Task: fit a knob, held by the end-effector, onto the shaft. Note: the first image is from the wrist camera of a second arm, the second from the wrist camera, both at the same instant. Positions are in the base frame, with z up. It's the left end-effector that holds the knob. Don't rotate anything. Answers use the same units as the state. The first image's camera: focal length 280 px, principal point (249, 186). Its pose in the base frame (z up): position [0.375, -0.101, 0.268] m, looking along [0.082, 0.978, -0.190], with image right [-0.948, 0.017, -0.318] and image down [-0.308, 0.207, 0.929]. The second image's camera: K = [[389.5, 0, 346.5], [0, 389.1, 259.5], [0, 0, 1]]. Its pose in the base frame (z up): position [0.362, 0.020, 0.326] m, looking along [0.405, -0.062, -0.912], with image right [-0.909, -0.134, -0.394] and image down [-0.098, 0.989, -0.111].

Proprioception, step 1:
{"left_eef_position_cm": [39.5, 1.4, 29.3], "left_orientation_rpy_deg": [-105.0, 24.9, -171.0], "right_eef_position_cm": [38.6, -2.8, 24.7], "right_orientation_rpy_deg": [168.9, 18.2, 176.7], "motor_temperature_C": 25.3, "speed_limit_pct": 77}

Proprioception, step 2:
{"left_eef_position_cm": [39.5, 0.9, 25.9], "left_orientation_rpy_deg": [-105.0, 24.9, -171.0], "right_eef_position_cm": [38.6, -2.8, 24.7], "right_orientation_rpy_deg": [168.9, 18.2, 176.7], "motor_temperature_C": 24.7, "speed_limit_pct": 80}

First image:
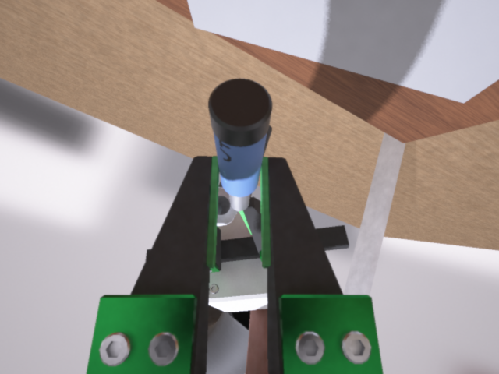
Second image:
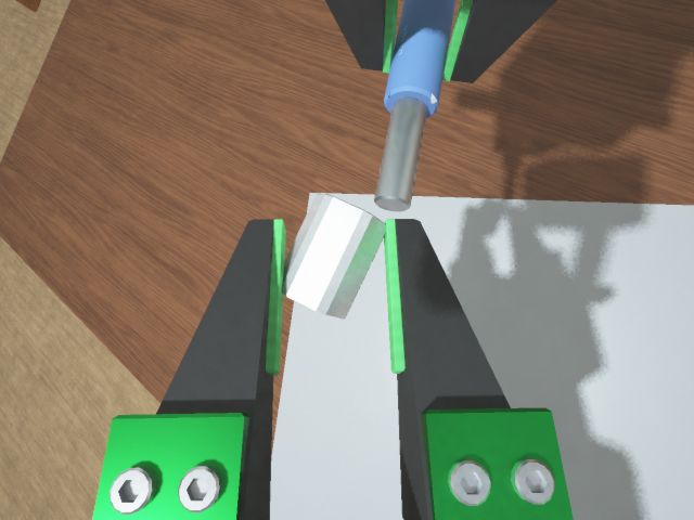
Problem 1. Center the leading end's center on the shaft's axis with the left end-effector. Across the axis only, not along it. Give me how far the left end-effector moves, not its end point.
[-0.7, 0.0, -0.3]
